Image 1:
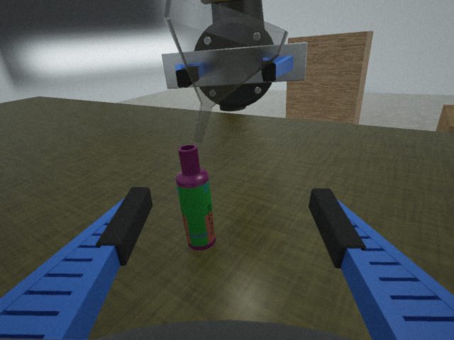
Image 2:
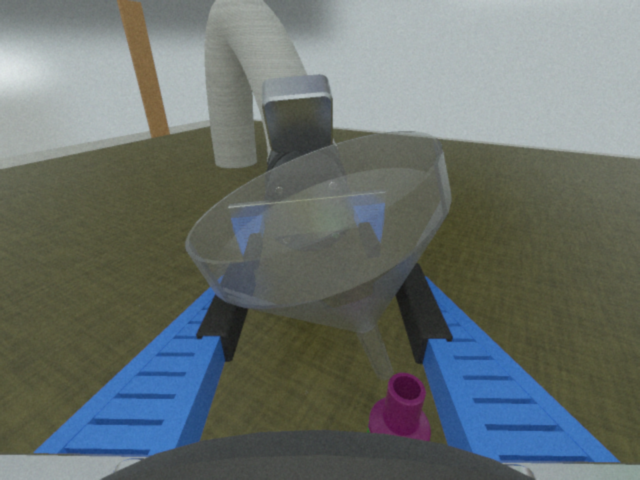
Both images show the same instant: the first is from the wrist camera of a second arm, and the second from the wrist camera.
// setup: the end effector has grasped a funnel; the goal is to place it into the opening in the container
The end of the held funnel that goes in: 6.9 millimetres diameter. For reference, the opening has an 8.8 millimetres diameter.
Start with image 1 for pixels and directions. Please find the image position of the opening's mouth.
[187, 147]

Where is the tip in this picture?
[197, 141]

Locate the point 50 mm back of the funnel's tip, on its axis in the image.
[219, 53]

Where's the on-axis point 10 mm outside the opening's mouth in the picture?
[185, 132]

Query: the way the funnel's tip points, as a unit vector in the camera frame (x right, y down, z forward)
[-0.28, 0.84, 0.46]

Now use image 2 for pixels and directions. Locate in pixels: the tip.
[384, 372]

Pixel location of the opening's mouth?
[406, 387]

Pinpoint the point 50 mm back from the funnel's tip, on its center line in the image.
[332, 247]

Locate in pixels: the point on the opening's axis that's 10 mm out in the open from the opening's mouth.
[411, 366]

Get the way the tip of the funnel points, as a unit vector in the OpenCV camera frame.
[0.35, 0.82, 0.45]

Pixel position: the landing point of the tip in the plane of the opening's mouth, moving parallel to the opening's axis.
[383, 382]

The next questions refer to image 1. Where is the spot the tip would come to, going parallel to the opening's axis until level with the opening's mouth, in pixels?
[198, 148]

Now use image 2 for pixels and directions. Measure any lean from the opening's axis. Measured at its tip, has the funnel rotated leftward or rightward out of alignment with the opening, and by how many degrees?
Rightward, 20°

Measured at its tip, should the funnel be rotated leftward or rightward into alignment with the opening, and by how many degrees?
Leftward, 20°

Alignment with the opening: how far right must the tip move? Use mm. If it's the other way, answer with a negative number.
7.5

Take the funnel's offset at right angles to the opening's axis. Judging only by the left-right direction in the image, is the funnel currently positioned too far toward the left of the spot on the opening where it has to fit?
Yes

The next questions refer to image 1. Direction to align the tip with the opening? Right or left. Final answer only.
left

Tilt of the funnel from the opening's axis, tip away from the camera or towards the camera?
away

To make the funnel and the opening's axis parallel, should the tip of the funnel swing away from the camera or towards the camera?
towards

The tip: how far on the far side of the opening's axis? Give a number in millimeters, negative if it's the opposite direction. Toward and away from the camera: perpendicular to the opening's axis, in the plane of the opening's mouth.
-3.7
